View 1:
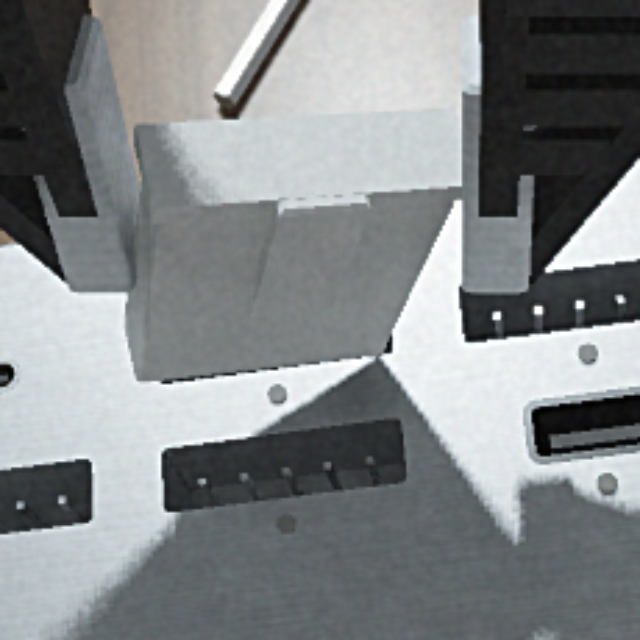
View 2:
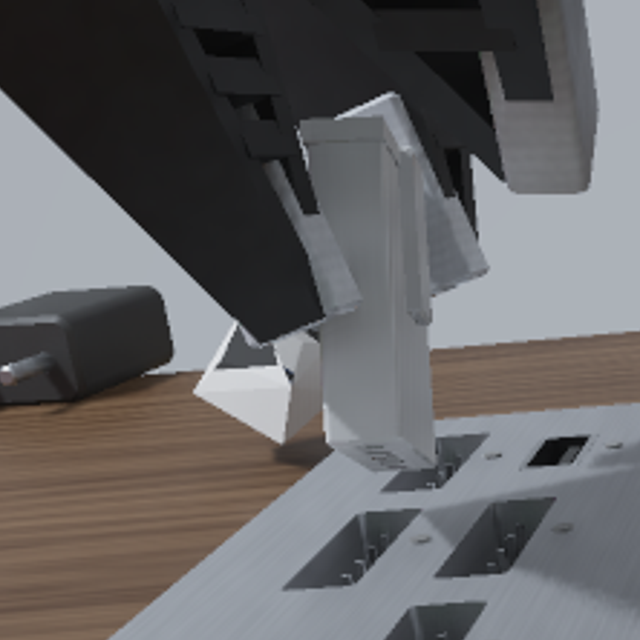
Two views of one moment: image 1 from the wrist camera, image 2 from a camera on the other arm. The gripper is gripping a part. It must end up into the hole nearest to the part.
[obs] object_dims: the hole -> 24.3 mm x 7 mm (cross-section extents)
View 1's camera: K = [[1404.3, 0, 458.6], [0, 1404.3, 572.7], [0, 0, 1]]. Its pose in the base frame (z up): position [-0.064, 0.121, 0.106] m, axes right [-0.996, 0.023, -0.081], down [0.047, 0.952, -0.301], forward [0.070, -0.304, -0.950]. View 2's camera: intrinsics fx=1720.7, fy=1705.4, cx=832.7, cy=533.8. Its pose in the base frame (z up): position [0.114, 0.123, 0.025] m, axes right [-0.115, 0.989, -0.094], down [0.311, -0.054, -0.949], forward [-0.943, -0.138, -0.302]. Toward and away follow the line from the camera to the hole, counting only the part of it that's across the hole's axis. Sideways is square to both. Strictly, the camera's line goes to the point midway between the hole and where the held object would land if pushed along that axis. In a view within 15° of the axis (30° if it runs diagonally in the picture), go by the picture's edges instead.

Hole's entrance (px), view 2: (356, 546)
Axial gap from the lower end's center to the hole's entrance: 8.6 mm

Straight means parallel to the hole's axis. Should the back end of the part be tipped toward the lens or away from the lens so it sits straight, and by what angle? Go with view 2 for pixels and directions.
Toward the lens, 20°

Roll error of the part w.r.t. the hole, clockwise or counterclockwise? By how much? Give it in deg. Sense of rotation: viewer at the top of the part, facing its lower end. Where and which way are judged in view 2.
9° counterclockwise

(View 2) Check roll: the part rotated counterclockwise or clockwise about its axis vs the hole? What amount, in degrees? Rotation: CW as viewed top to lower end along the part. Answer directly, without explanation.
9° counterclockwise
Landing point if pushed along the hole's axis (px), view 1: (274, 378)

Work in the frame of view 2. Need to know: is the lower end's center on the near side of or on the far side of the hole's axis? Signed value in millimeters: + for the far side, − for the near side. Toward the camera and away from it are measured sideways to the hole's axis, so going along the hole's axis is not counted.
-1.6

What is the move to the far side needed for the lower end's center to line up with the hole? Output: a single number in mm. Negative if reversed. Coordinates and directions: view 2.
+1.6
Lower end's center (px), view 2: (385, 457)

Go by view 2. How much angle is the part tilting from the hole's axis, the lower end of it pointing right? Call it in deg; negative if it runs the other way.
-6
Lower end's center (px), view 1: (256, 338)
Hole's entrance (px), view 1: (273, 338)
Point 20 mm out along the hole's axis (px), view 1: (227, 234)
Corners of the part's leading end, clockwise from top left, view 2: (324, 445), (402, 440), (437, 468), (370, 472)

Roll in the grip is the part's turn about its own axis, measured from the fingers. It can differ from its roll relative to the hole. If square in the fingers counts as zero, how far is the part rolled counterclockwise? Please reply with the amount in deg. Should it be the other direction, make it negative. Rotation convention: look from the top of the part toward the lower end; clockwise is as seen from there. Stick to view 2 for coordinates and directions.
+16
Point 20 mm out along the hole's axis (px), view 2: (318, 344)
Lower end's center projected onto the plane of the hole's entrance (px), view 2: (400, 543)
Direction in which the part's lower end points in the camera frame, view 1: [-0.28, 0.33, 0.90]

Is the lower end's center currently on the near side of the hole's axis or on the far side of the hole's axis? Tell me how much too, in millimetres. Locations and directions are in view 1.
4.1 mm to the near side

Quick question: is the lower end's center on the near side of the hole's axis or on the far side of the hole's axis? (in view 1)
Near side
